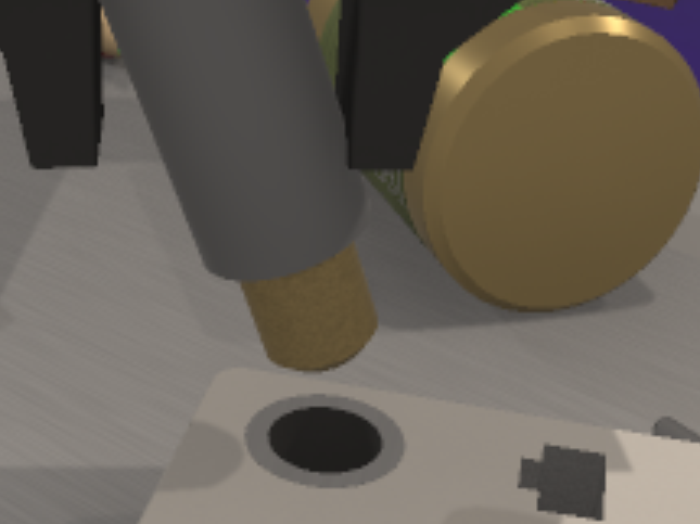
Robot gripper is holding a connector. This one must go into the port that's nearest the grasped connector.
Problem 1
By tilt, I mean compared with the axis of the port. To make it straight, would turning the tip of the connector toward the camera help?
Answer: Yes

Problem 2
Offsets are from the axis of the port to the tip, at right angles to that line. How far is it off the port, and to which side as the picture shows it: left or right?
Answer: 0.7 mm to the left

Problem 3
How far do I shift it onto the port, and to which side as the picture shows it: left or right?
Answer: 0.7 mm to the right

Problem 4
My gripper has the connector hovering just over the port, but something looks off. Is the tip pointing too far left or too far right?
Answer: Too far right.
